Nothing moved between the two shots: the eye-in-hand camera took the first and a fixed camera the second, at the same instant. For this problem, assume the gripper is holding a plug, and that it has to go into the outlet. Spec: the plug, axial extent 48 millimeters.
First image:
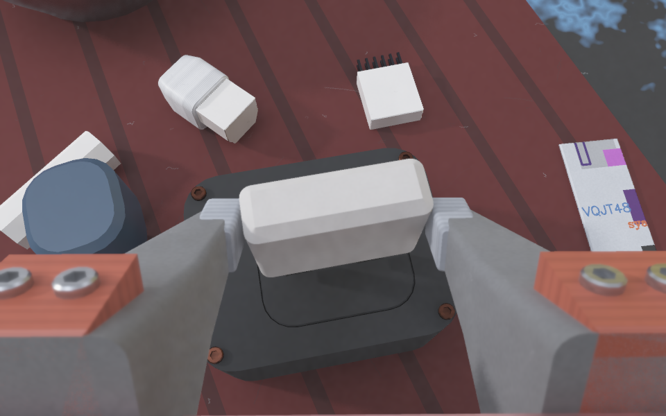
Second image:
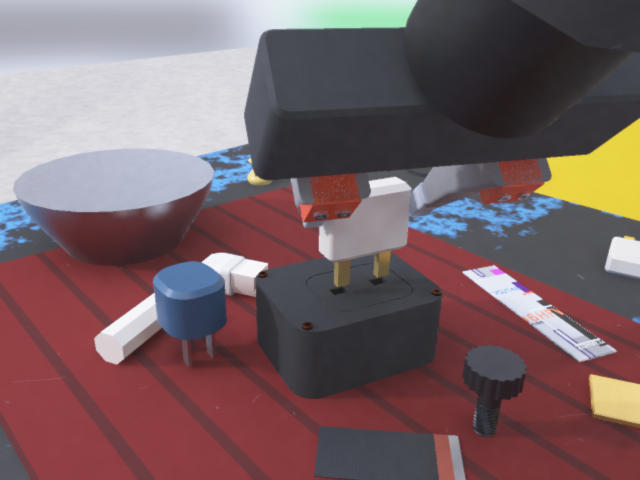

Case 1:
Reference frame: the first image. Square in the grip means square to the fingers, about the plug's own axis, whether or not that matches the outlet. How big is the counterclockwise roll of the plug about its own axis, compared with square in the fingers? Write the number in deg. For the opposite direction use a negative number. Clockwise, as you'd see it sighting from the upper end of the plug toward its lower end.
10
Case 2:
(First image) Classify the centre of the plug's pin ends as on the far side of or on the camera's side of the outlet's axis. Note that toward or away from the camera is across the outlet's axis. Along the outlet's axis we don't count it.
Camera's side
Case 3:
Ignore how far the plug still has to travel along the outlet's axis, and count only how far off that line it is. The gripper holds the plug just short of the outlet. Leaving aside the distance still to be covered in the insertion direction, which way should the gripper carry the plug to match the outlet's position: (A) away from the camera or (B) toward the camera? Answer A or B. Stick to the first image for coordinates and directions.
A
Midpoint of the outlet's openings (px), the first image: (333, 258)
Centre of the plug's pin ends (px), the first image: (335, 259)
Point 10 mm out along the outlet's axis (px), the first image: (333, 248)
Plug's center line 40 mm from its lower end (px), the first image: (335, 209)
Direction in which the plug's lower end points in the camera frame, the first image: [0.00, 0.38, 0.93]
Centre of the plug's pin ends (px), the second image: (361, 280)
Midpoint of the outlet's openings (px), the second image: (359, 285)
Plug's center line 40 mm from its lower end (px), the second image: (365, 202)
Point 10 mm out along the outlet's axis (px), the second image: (360, 267)
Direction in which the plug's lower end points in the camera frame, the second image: [-0.02, 0.91, 0.42]
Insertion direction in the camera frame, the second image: [-0.02, 0.91, 0.42]
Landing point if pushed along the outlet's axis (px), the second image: (361, 286)
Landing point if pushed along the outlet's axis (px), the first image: (335, 262)
